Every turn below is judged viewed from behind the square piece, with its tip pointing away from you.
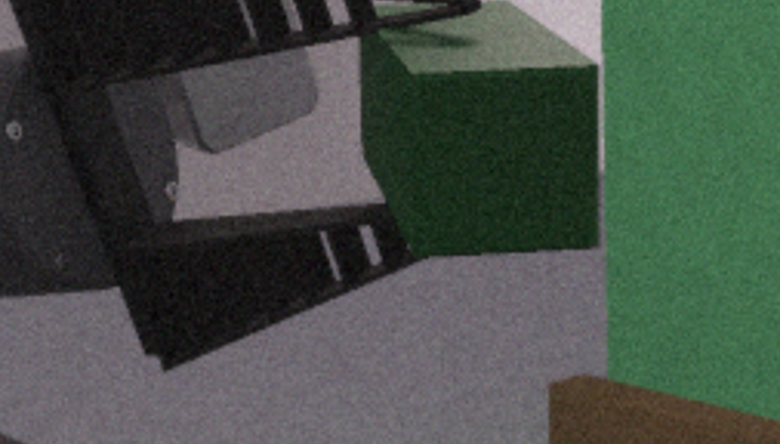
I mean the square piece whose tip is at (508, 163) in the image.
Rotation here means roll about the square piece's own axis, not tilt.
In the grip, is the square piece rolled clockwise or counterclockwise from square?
counterclockwise
